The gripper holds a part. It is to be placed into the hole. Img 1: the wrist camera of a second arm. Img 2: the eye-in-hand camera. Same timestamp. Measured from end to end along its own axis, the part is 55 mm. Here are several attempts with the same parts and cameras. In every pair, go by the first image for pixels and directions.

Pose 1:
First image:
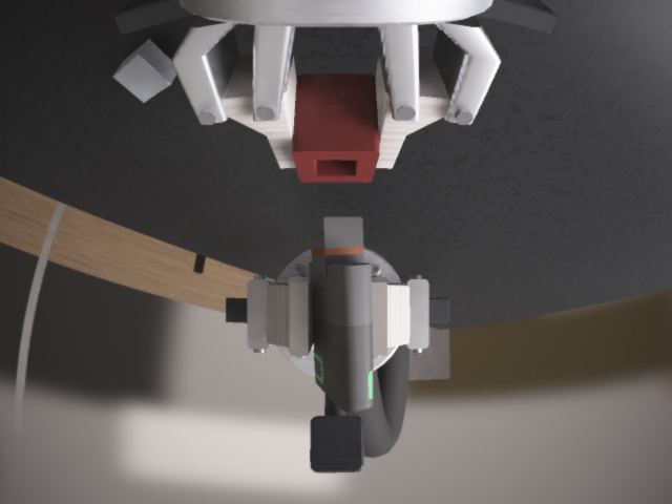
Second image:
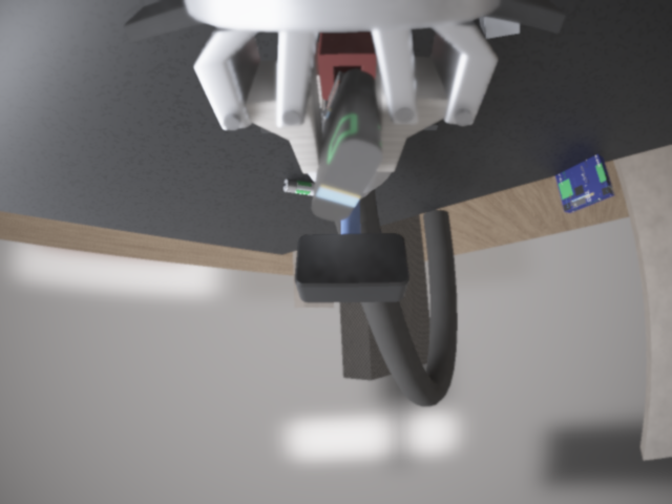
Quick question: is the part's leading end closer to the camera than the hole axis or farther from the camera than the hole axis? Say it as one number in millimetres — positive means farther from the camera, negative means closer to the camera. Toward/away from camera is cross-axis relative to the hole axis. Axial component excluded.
4
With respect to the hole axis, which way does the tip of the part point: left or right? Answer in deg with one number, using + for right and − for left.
-2
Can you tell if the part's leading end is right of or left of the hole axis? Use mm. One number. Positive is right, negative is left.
0
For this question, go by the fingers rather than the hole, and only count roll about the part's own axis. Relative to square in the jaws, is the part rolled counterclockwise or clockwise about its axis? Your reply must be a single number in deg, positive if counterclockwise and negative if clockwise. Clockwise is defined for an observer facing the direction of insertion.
-22
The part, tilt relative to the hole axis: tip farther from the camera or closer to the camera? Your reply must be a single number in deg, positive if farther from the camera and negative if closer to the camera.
-10
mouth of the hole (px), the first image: (336, 168)
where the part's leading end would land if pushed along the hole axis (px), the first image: (335, 173)
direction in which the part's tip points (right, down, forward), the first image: [-0.04, -1.00, -0.02]

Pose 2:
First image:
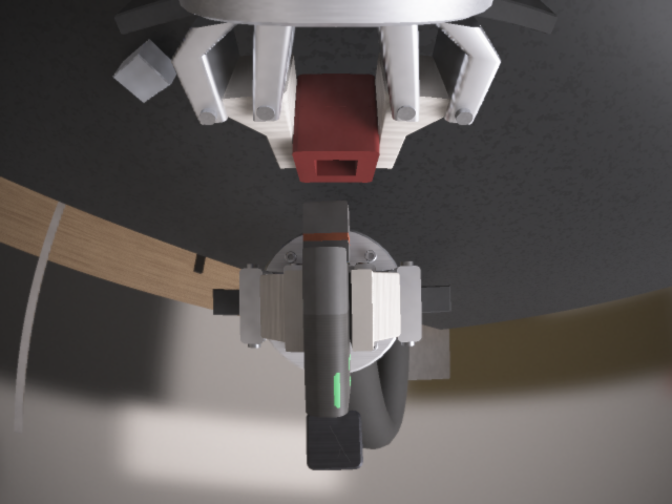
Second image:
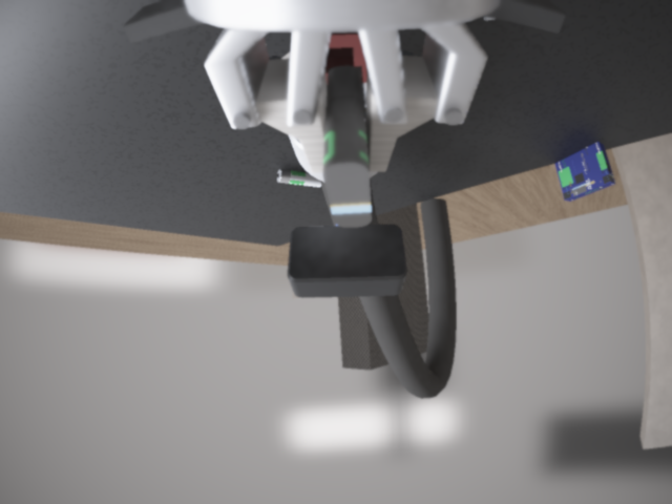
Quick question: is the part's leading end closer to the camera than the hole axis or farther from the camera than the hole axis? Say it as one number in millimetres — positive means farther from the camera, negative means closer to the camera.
-1
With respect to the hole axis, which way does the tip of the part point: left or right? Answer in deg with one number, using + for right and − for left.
-1
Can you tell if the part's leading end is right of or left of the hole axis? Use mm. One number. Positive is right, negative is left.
-2
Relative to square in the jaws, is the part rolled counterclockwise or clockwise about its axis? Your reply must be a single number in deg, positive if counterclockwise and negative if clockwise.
4
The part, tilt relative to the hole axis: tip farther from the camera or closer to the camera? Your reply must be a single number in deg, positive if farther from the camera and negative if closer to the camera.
-2
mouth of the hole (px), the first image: (336, 168)
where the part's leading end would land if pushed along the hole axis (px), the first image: (327, 167)
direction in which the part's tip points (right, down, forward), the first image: [-0.02, -0.99, 0.11]

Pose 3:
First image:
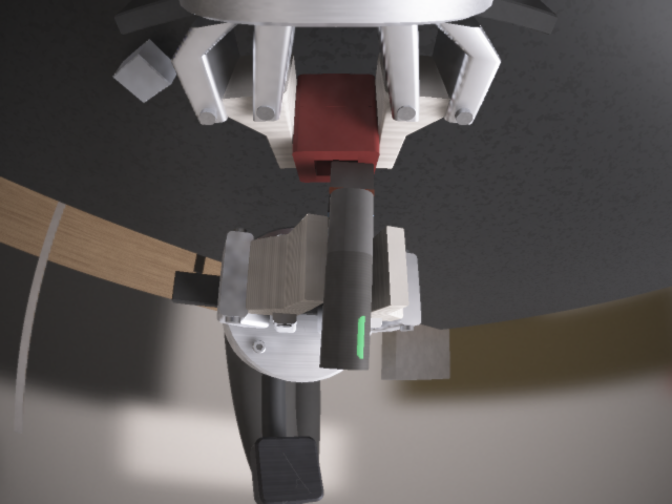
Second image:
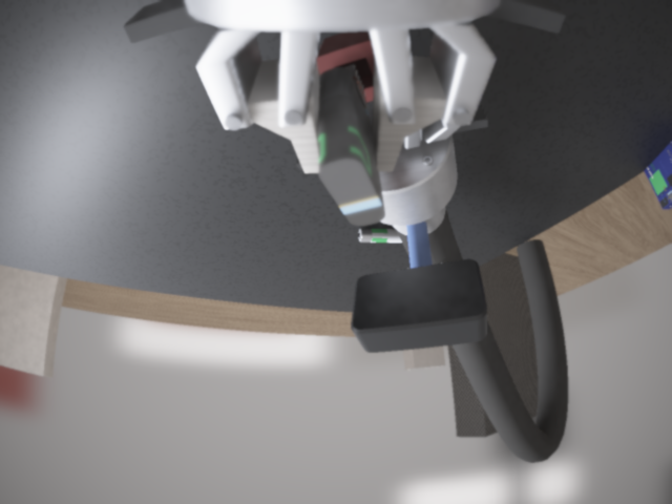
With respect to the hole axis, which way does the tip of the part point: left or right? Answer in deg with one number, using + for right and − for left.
3
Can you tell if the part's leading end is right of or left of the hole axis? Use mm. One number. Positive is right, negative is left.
5
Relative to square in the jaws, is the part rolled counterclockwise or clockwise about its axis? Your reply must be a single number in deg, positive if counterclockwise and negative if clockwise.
19
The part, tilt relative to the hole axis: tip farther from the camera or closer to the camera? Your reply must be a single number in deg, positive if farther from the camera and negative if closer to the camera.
10
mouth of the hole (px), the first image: (336, 168)
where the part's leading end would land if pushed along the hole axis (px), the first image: (351, 168)
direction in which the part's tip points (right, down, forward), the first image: [0.06, -0.95, 0.32]

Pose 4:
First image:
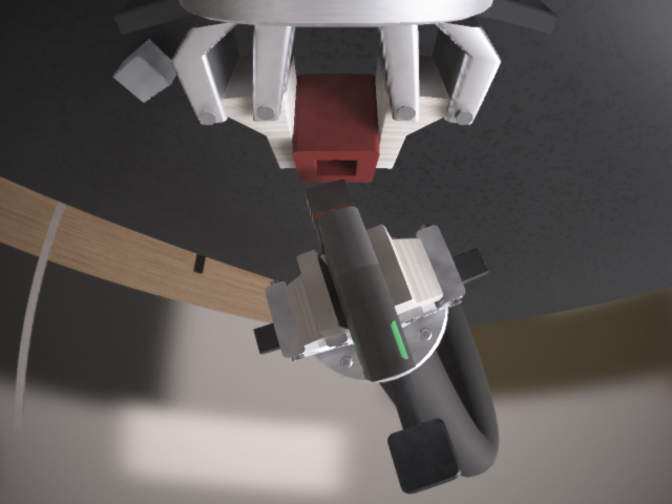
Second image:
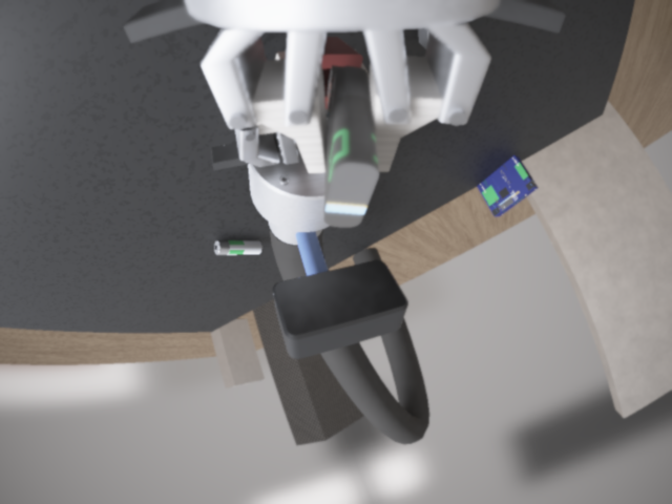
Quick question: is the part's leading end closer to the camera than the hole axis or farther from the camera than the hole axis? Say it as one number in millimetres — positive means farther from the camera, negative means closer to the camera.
4
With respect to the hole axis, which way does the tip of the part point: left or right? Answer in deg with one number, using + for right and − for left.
-17
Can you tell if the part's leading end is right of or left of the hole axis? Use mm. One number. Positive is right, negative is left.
-3
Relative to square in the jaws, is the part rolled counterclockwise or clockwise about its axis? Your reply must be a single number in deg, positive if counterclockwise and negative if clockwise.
-10
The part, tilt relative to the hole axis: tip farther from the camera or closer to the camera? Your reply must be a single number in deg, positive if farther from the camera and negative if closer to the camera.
12
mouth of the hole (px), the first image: (336, 168)
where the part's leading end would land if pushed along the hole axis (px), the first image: (325, 173)
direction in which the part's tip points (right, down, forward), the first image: [-0.30, -0.89, 0.33]

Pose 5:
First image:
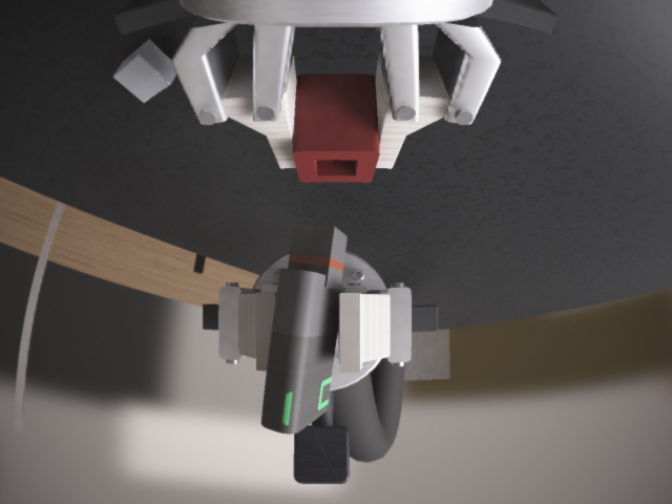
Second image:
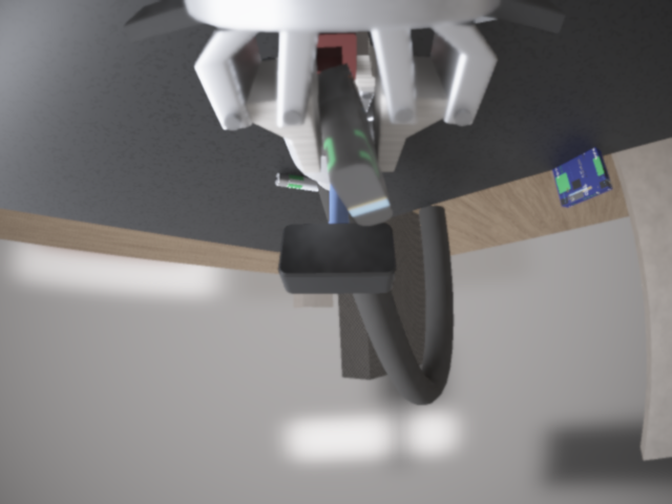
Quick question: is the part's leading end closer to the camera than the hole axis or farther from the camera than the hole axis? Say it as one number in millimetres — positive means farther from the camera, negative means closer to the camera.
2
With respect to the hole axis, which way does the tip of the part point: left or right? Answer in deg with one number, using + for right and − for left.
8
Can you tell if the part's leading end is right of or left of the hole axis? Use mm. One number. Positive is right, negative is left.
-4
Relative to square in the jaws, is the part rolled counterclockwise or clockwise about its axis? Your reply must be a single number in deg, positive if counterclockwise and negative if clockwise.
18
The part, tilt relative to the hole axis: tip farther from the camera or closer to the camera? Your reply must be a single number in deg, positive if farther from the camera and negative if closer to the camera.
0
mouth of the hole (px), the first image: (336, 168)
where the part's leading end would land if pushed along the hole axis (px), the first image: (322, 170)
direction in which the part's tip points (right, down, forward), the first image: [0.13, -0.98, 0.15]

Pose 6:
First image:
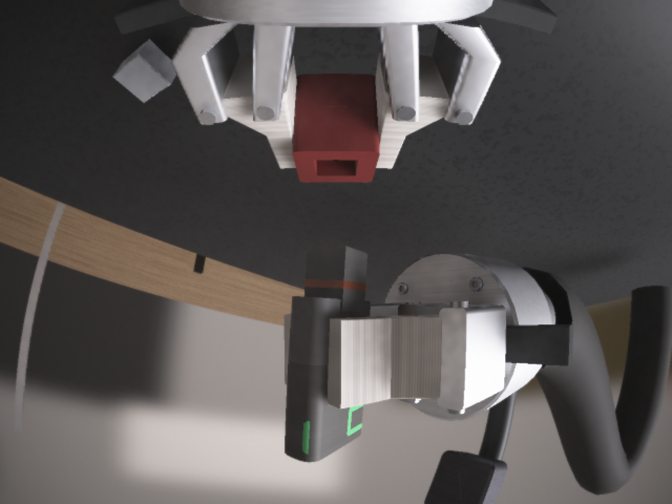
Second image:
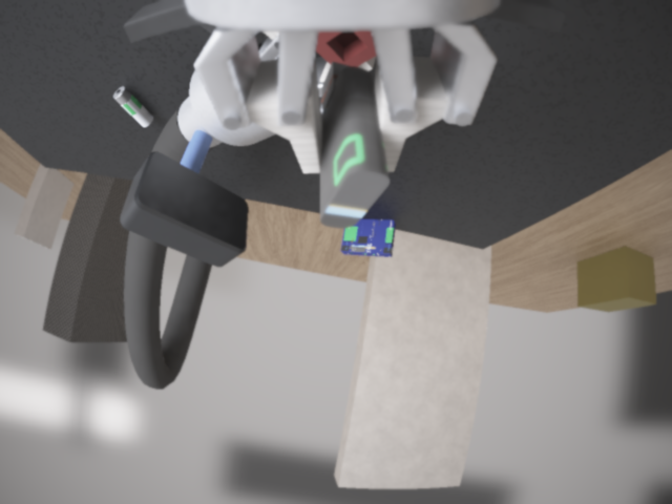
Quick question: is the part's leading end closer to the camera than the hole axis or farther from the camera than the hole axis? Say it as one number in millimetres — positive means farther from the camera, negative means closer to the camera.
-2
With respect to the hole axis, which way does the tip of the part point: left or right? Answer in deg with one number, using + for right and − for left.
4
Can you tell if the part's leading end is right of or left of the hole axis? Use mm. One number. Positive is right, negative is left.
1
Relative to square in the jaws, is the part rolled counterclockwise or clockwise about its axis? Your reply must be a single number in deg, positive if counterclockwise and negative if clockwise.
-22
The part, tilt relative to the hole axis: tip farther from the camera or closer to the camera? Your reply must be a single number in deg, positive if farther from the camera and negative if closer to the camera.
0
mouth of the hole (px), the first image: (336, 168)
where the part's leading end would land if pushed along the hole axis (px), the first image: (338, 165)
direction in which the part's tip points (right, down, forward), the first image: [0.06, -0.99, 0.15]
